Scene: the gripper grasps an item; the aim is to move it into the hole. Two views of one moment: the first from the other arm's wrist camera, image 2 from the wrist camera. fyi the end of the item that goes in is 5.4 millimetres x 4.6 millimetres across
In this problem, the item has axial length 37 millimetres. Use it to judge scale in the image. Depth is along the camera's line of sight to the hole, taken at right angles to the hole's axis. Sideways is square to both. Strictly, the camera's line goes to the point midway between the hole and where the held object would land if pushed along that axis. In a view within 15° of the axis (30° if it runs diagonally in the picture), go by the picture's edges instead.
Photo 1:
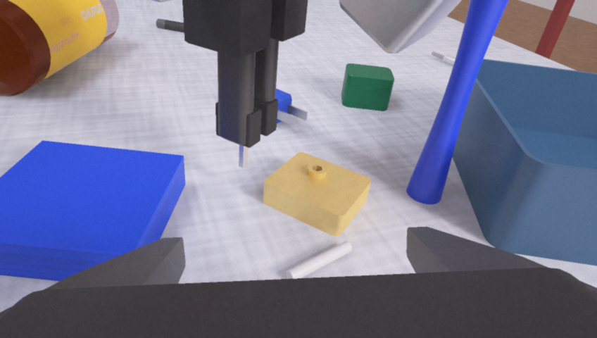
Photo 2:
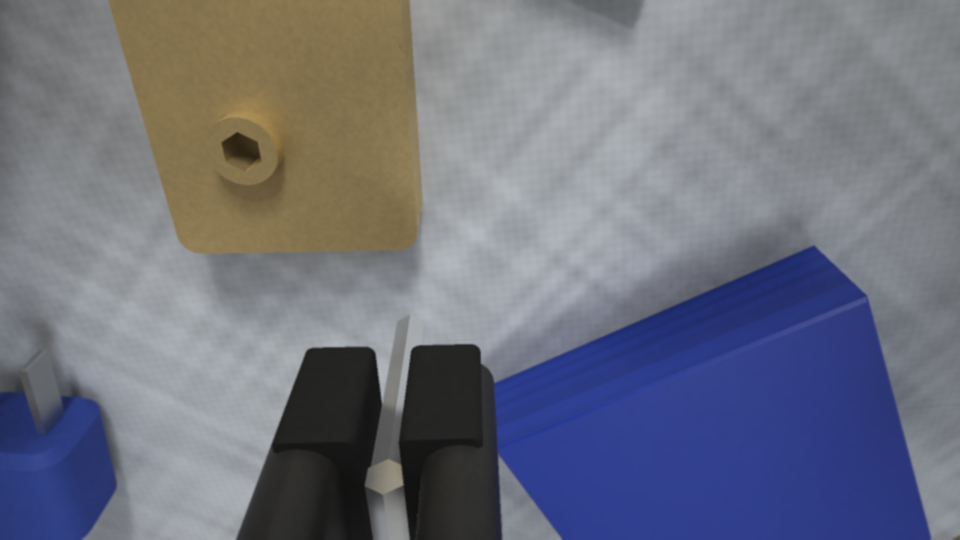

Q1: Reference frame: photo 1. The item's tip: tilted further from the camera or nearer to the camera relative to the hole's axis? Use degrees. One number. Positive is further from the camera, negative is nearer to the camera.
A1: 0.0
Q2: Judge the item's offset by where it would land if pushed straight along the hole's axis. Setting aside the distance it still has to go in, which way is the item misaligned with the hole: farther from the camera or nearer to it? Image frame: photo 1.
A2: Nearer
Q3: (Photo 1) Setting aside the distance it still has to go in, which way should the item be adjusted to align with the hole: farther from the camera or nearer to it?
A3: Farther
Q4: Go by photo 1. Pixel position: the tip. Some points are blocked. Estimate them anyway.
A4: (243, 165)
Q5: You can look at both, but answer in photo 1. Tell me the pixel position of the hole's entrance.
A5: (317, 168)
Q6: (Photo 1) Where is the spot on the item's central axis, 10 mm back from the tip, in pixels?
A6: (244, 149)
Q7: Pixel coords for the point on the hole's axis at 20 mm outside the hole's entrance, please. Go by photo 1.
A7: (322, 135)
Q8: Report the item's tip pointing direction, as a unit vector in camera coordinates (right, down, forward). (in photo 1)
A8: [-0.10, 0.83, 0.55]
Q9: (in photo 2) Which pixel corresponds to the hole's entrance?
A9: (241, 152)
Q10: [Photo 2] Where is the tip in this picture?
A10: (411, 326)
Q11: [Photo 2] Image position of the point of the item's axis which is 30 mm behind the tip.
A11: (392, 461)
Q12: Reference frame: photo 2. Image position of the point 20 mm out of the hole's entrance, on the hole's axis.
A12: (185, 209)
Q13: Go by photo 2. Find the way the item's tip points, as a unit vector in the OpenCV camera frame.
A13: [-0.03, -0.49, 0.87]
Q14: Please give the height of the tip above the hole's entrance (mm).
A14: 0.1 mm
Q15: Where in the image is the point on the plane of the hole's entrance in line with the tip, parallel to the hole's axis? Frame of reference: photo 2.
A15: (411, 325)
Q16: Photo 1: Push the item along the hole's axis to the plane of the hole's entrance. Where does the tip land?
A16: (243, 165)
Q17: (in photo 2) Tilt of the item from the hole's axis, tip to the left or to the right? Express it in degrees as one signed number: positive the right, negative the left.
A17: 0.0
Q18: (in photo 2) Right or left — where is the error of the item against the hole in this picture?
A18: Right
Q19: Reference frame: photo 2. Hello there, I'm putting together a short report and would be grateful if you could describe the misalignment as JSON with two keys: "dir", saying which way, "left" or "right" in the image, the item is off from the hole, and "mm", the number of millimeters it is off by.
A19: {"dir": "right", "mm": 34.4}
